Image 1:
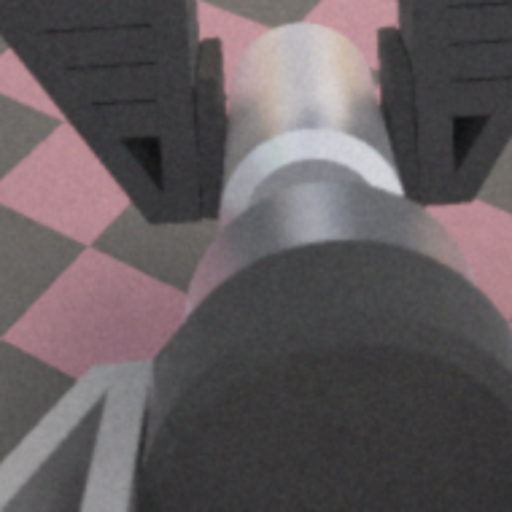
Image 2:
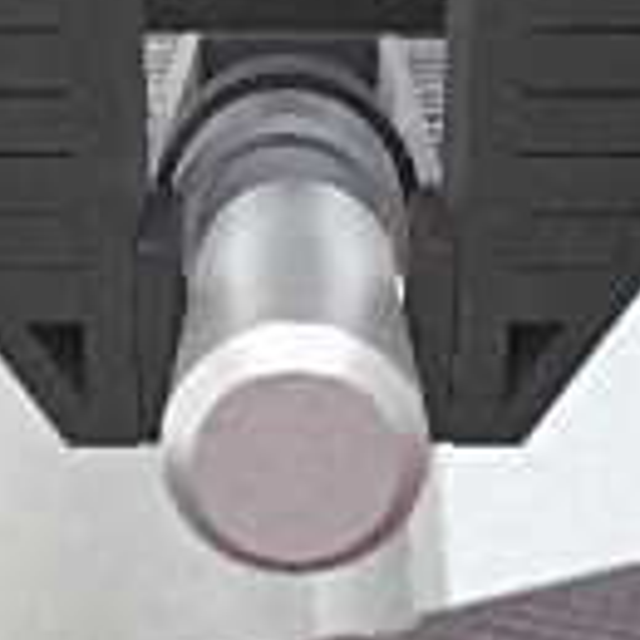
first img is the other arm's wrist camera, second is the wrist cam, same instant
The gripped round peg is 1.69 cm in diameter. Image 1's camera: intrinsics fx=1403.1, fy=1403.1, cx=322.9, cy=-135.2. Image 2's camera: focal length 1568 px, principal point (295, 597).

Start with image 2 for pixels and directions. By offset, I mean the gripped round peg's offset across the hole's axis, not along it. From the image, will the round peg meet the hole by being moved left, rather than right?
Yes
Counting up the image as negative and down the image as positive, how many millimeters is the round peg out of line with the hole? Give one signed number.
-2 mm
